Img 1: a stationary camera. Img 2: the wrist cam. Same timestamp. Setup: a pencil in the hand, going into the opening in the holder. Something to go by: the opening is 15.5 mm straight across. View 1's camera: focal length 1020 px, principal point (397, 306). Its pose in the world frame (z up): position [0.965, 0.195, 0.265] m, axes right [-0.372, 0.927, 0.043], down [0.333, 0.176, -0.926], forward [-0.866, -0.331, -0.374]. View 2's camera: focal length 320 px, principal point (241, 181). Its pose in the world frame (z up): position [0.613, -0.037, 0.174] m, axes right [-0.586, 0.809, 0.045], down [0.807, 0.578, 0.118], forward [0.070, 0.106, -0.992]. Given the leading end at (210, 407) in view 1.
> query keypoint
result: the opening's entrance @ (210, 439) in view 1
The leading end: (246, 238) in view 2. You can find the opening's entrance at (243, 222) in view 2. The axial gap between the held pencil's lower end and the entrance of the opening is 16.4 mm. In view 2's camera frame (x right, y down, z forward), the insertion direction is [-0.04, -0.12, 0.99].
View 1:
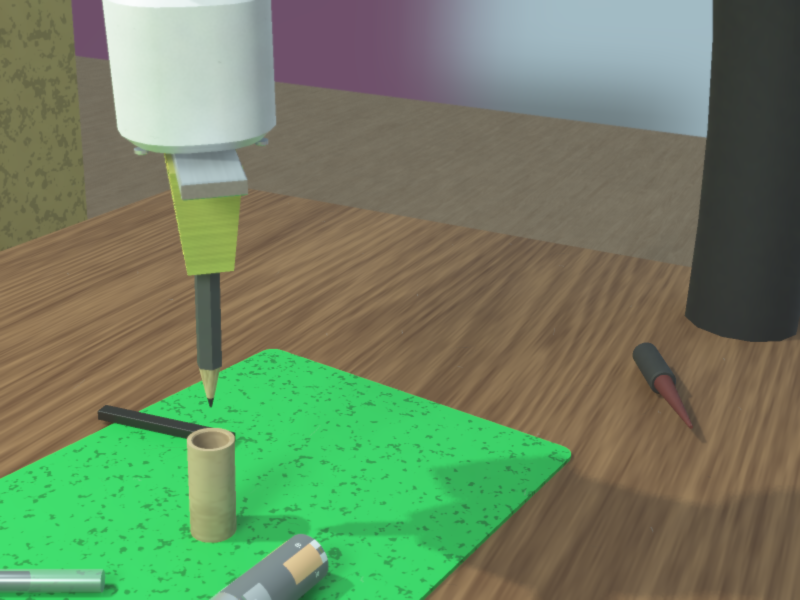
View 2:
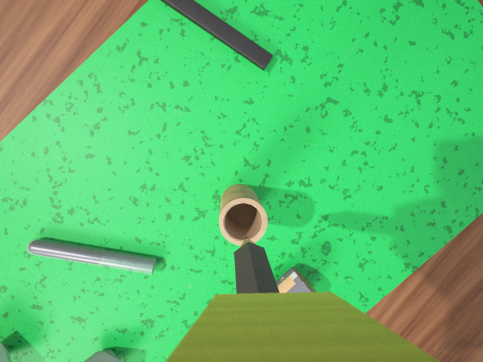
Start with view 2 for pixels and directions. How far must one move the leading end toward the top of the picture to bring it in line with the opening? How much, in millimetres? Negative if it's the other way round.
2
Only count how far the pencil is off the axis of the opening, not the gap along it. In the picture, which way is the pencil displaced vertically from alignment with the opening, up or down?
Down
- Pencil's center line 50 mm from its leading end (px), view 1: (207, 296)
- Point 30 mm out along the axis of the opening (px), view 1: (209, 376)
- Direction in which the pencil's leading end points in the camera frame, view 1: [-0.04, 0.92, 0.38]
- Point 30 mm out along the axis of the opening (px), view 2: (248, 245)
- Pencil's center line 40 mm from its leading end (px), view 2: (256, 289)
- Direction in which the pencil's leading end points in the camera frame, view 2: [-0.04, -0.13, 0.99]
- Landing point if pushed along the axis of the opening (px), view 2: (243, 226)
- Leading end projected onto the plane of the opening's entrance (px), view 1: (211, 441)
